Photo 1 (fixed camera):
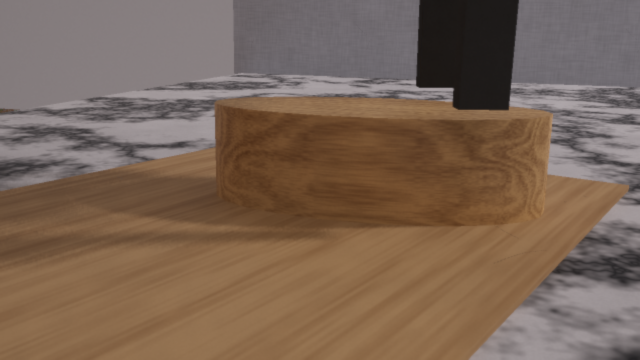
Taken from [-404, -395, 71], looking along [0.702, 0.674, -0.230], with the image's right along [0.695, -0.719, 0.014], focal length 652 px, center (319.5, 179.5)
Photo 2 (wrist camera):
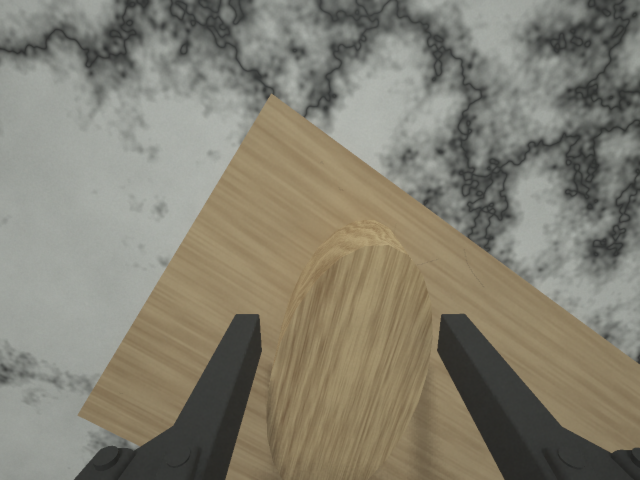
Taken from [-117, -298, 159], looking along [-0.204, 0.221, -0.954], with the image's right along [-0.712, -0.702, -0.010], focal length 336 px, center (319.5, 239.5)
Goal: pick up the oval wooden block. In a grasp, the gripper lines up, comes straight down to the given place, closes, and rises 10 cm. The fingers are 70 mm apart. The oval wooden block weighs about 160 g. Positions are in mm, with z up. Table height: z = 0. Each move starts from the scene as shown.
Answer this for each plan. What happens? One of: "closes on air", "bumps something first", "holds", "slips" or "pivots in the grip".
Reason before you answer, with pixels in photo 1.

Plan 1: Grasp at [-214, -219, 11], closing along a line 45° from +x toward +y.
Open fingertips: [328, 158] and [334, 198]
Their height above the table: 11 mm
Way in: a finger hits the oval wooden block at [311, 99].
Answer: bumps something first

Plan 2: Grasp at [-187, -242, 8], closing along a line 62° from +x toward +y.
Open fingertips: [382, 164] and [459, 203]
Their height above the table: 8 mm
Way in: a finger hits the oval wooden block at [489, 121].
Answer: bumps something first

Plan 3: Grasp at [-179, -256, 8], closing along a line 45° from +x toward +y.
Open fingertips: [437, 167] and [475, 209]
Their height above the table: 8 mm
Way in: clear.
The fingers overlap it by 31 mm from their tips.
Width at the pads: 62 mm
Once gripped, the pads press on it about 10° from head-on.
Weight: about 160 g
Center of mass: [374, 154], 32 mm horizontally from the middle of where it's gripped
The pads can hold that.
Answer: holds

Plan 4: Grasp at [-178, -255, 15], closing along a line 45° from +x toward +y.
Open fingertips: [439, 151] and [477, 189]
Their height above the table: 15 mm
Way in: clear.
The fingers overlap it by 24 mm from their tips.
Width at the pads: 61 mm
Once gripped, the pads press on it about 10° from head-on.
Weight: about 160 g
Center of mass: [374, 154], 33 mm horizontally from the middle of where it's gripped
The pads can hold that.
Answer: holds

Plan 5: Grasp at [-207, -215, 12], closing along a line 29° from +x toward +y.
Open fingertips: [311, 189] and [353, 154]
Their height above the table: 12 mm
Way in: clear.
The fingers overlap it by 27 mm from their tips.
Width at the pads: 64 mm
Once gripped, the pads press on it head-on.
Weight: about 160 g
Center of mass: [374, 154], 16 mm horizontally from the middle of where it's gripped
The pads can hold that.
Answer: holds
